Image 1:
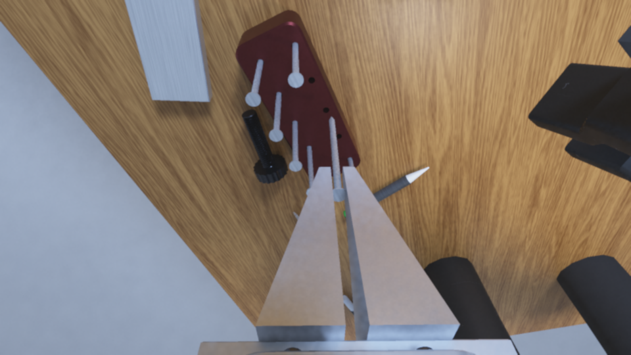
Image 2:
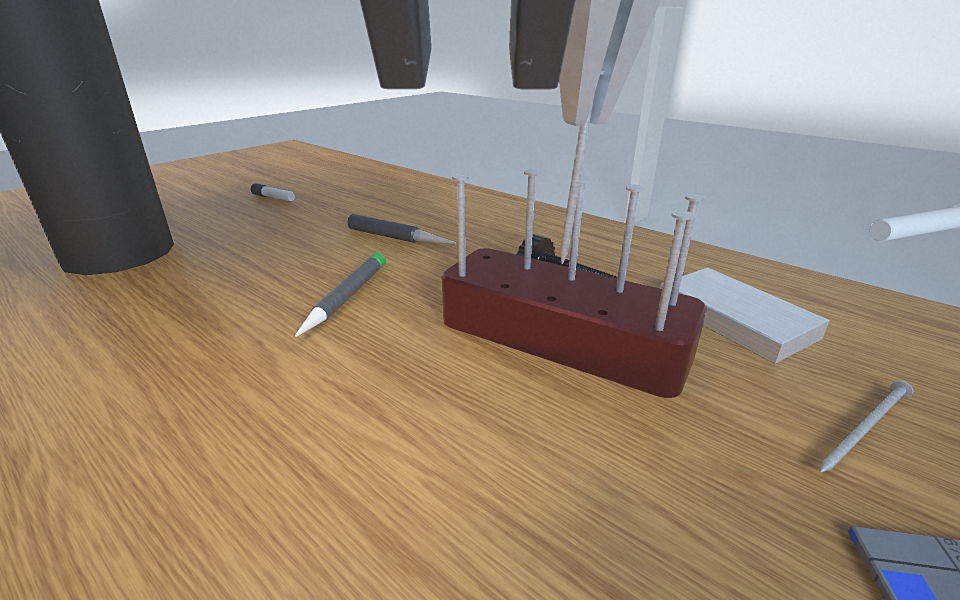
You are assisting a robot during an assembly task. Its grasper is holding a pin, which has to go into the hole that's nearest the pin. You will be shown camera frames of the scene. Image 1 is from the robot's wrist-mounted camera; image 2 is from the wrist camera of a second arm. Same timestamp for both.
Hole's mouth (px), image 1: x=326, y=110
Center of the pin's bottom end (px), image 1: x=331, y=116
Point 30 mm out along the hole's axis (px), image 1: x=329, y=132
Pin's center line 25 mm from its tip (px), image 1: x=333, y=136
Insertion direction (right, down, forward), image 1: [-0.06, -0.64, 0.76]
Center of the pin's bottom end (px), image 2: x=562, y=263
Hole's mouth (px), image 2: x=551, y=298
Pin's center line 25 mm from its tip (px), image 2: x=570, y=209
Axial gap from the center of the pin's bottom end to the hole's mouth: 21.3 mm
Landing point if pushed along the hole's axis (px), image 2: x=558, y=305
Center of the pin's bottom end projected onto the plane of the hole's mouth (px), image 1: x=328, y=101

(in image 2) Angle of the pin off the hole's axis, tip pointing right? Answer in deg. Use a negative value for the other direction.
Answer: -3.6

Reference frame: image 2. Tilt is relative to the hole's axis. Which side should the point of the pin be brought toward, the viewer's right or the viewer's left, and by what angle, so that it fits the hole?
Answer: The viewer's right, 3.6°

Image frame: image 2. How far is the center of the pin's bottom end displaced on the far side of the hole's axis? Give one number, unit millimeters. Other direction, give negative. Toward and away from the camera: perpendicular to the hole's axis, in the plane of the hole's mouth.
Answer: -5.9

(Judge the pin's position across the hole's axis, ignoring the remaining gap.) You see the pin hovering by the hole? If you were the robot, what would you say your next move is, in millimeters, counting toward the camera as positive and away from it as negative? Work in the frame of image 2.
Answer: -5.9 mm

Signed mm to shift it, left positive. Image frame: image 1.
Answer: 2.9 mm
